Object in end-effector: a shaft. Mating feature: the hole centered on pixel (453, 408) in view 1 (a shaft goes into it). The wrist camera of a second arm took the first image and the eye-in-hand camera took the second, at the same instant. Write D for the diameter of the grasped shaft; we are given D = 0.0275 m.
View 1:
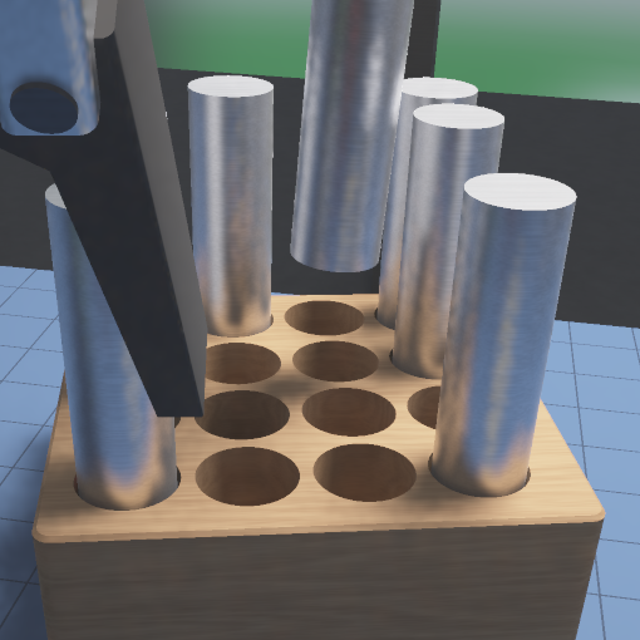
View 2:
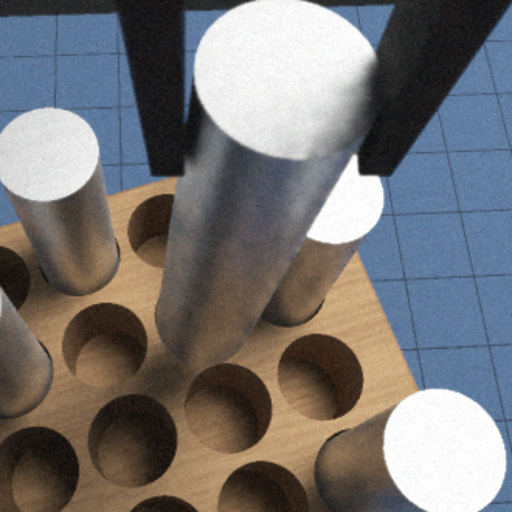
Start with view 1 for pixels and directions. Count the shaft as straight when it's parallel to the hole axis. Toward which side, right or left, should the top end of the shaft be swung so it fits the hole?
left
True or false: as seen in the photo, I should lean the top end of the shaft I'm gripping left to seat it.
True
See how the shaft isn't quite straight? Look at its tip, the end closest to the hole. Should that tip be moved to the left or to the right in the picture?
Right
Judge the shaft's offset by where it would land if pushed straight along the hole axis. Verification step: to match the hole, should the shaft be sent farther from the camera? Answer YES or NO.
NO
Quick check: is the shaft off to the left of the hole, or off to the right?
It's off to the left.
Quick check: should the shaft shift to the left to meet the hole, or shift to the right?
It should shift to the right.
